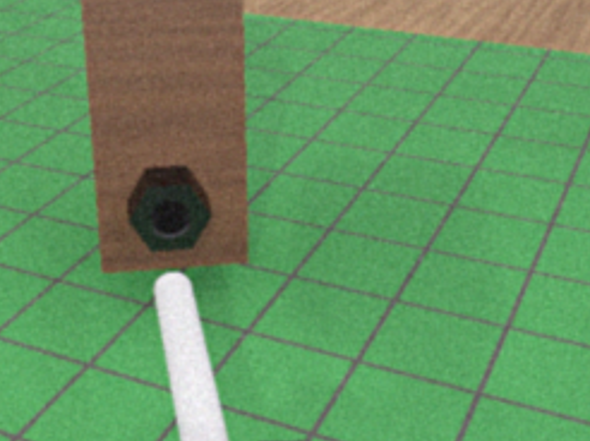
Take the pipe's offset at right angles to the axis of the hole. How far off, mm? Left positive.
1 mm

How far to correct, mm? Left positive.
-1 mm

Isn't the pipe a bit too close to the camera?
No

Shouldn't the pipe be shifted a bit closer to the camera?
Yes

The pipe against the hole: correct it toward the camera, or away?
toward the camera

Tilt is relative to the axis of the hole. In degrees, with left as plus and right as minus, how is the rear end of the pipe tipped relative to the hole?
-3°

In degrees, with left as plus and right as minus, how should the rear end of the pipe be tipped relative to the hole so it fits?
+3°

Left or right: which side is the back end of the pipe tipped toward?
Right
